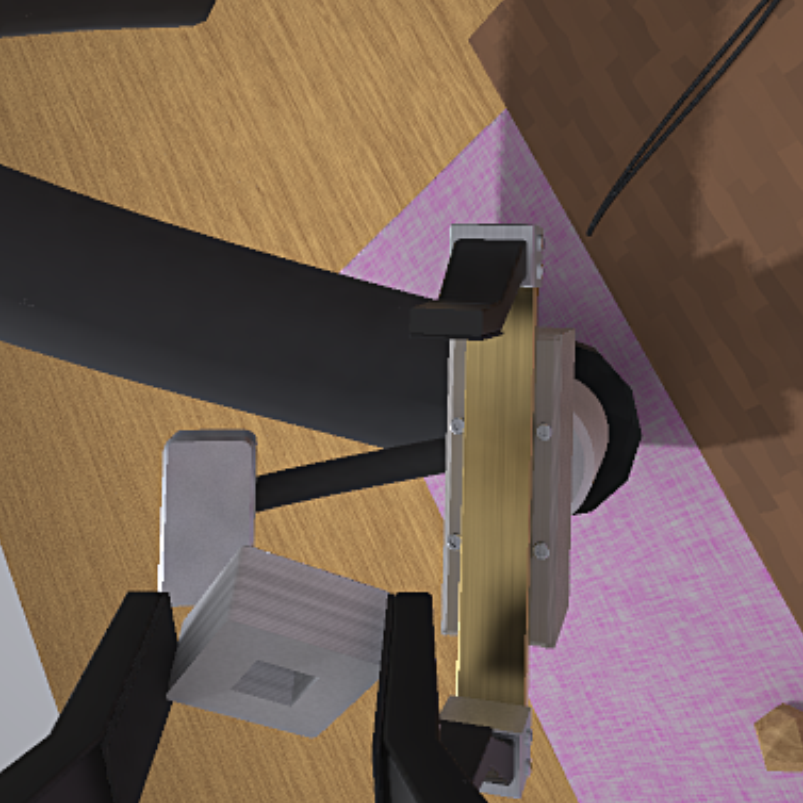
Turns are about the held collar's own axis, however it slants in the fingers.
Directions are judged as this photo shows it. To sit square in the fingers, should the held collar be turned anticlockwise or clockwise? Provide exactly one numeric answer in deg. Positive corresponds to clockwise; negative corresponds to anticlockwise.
-32
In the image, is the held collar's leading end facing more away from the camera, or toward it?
away
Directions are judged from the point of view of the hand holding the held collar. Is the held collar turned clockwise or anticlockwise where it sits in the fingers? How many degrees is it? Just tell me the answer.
clockwise, 32°
